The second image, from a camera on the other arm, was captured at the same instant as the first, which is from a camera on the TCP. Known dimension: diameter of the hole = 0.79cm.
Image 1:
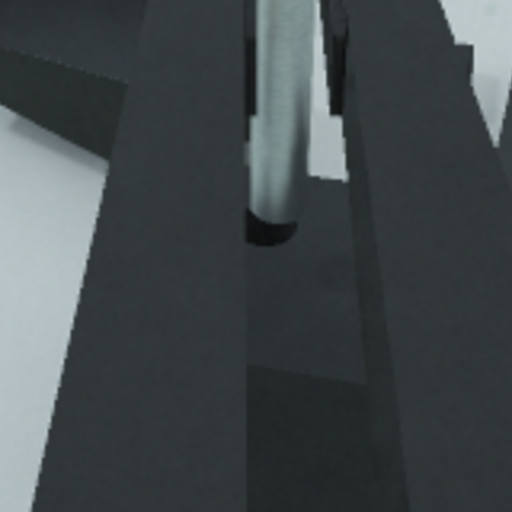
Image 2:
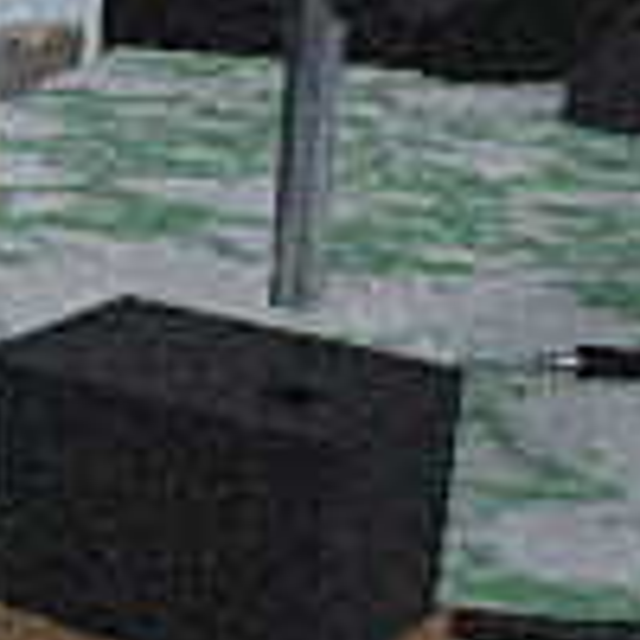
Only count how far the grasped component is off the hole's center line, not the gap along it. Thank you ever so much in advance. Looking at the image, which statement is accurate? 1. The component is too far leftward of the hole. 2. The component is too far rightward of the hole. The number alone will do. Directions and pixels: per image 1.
2
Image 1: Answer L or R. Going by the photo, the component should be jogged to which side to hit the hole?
L
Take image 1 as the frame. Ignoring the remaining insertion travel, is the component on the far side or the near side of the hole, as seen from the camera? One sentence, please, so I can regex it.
It is on the near side.
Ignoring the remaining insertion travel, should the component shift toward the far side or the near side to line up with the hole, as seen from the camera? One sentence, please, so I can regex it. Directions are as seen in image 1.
It should shift toward the far side.
